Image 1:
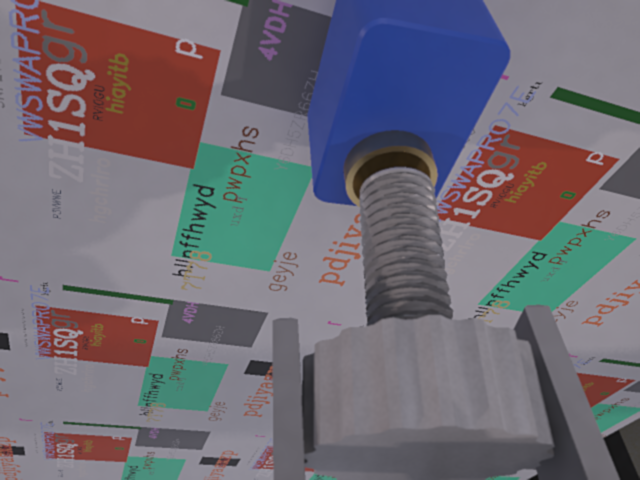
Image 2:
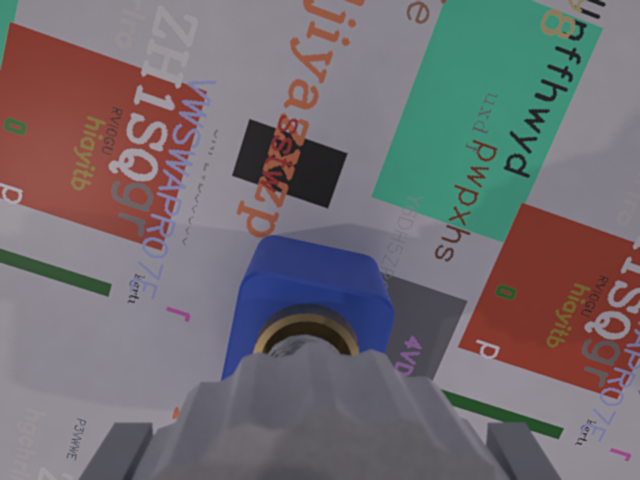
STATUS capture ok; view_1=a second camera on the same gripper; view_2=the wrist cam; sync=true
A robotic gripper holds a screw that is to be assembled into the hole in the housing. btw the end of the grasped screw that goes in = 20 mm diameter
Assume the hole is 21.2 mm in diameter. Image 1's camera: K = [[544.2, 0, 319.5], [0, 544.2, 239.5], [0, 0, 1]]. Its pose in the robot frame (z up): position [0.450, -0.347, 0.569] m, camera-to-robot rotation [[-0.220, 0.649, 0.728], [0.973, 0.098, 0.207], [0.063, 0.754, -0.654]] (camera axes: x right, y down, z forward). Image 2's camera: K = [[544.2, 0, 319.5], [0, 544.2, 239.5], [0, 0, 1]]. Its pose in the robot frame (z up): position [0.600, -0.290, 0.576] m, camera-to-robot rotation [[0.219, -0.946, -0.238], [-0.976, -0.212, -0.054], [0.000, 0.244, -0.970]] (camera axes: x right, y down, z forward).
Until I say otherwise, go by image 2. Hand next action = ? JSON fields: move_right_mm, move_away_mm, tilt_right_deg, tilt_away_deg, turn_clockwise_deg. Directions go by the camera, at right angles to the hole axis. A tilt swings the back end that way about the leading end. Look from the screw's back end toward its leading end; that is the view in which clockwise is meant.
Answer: {"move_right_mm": 0.5, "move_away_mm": -0.8, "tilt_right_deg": -3, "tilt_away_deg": 7, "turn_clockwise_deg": 0}
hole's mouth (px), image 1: (391, 181)
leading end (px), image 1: (396, 190)
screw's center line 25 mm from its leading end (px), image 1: (404, 271)
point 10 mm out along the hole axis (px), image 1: (397, 208)
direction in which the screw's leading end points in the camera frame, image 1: [0.00, -0.82, 0.57]
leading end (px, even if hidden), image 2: (303, 376)
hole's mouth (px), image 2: (306, 364)
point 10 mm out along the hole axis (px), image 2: (305, 386)
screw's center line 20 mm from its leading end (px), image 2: (307, 417)
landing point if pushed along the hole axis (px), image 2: (304, 367)
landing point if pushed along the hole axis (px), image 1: (393, 179)

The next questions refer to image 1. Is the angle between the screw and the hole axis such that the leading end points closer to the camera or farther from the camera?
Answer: closer

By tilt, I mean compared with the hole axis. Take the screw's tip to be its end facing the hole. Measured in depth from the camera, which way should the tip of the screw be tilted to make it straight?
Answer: Away from the camera
